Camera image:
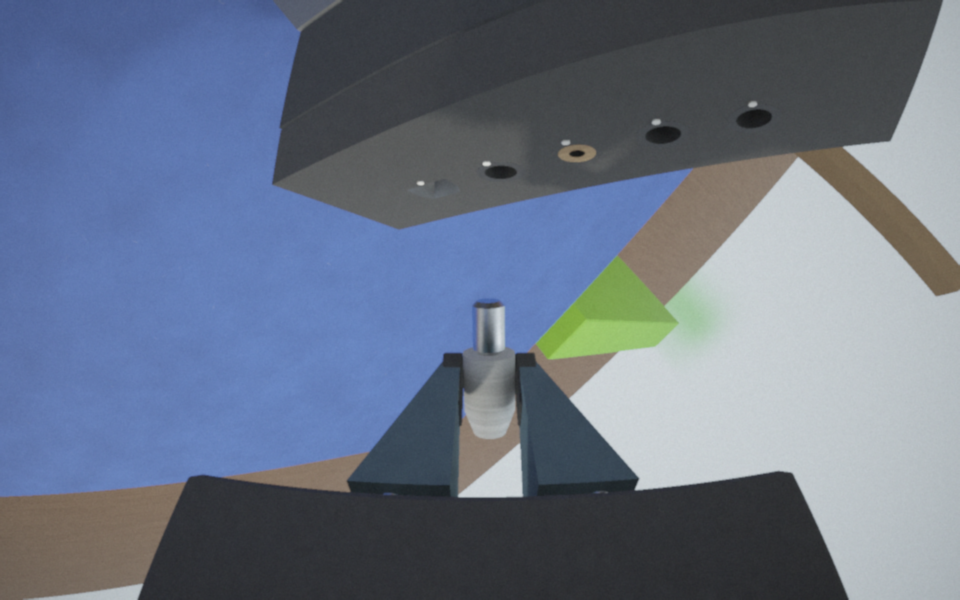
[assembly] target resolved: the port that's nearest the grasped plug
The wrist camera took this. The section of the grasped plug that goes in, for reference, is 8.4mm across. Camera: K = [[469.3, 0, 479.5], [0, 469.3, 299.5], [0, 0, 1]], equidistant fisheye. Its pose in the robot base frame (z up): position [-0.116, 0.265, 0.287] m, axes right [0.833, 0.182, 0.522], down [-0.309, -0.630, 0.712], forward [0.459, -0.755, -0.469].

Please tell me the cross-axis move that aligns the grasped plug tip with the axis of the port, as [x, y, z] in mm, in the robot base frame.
[3.6, -0.4, 1.5]

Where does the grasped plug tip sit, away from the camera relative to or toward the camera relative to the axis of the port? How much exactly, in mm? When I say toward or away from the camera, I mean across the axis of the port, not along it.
1.4 mm toward

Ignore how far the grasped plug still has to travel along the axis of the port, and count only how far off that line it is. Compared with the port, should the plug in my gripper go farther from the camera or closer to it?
It should go farther from the camera.

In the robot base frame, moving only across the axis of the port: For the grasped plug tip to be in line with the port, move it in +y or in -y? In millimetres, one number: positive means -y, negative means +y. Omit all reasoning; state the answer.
0.4

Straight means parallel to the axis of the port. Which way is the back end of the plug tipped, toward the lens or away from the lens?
Away from the lens

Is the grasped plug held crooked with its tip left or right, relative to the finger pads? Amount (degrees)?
1° left

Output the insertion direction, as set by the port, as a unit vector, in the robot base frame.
[0.38, 0.50, -0.78]
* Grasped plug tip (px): (488, 300)
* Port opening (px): (500, 172)
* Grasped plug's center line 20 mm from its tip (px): (489, 374)
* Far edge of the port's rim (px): (500, 178)
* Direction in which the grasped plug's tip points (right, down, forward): [-0.02, -0.98, -0.20]
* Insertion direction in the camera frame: [0.00, -0.99, 0.16]
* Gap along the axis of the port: 36.4 mm
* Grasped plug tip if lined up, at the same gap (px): (502, 301)
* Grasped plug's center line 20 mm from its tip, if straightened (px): (488, 378)
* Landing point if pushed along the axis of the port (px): (487, 170)
